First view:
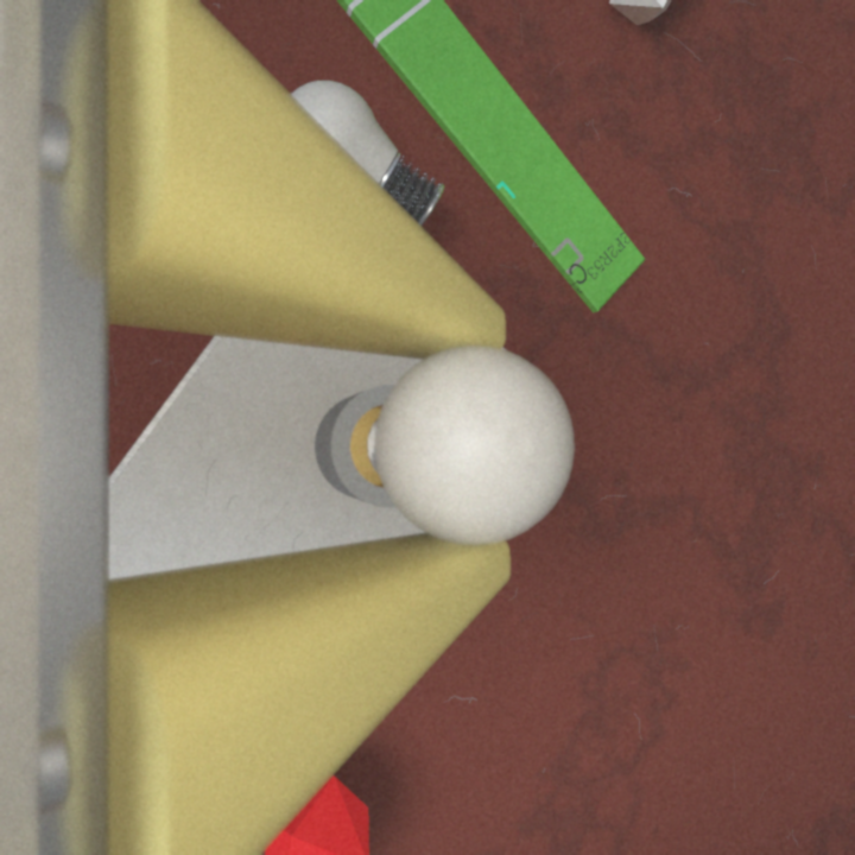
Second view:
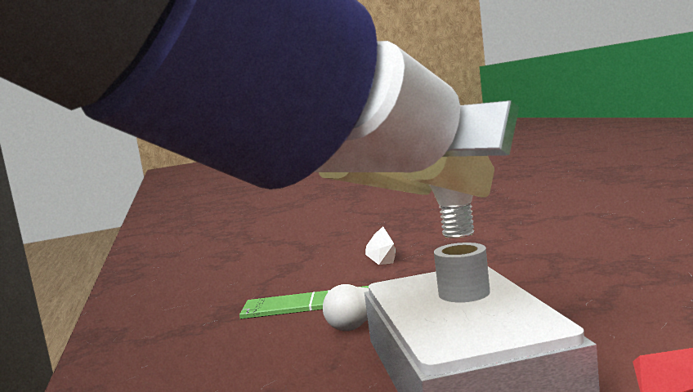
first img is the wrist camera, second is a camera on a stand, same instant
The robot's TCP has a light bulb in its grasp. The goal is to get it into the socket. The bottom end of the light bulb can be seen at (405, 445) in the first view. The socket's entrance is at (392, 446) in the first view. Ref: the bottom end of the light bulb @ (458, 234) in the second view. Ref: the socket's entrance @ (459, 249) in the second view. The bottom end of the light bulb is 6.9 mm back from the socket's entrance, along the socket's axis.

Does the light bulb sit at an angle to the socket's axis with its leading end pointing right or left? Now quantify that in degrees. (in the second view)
0.0 degrees

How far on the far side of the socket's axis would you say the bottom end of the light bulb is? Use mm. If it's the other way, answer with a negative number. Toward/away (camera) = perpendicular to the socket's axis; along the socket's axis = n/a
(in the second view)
+0.3
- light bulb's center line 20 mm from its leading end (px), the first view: (446, 445)
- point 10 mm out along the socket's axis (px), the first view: (408, 445)
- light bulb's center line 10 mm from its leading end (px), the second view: (456, 211)
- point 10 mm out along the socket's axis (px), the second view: (457, 227)
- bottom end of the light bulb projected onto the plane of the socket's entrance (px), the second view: (460, 249)
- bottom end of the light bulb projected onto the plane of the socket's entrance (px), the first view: (394, 446)
